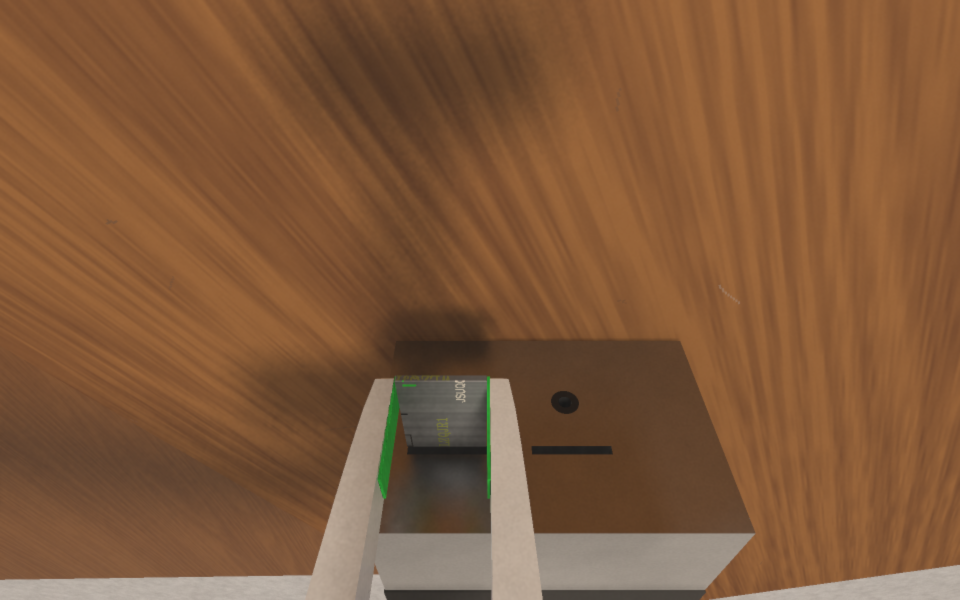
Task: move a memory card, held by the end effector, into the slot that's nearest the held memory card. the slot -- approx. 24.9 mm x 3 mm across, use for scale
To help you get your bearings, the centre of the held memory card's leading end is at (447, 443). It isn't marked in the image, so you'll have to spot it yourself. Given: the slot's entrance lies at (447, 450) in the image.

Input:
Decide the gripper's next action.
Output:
It's lined up and straight, so push it straight in.
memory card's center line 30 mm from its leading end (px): (441, 382)
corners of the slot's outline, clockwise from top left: (408, 445), (487, 445), (487, 454), (406, 454)
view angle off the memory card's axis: 31.3°
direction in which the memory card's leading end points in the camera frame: [0.00, 0.73, 0.68]
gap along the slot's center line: 0.36 cm
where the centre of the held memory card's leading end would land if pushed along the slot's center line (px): (447, 450)
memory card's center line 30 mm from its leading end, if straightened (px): (441, 382)
